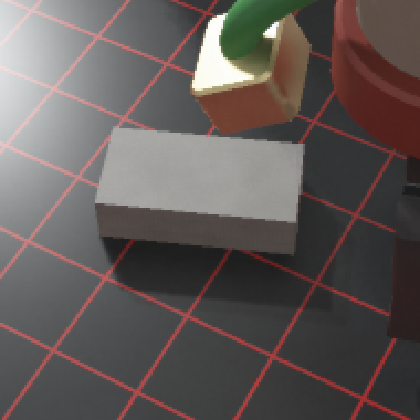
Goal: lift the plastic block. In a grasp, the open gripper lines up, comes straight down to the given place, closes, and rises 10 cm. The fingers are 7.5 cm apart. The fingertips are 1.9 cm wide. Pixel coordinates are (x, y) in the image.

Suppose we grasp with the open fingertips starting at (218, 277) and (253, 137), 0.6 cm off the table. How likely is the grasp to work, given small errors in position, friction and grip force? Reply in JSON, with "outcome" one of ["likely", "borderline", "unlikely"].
{"outcome": "likely"}
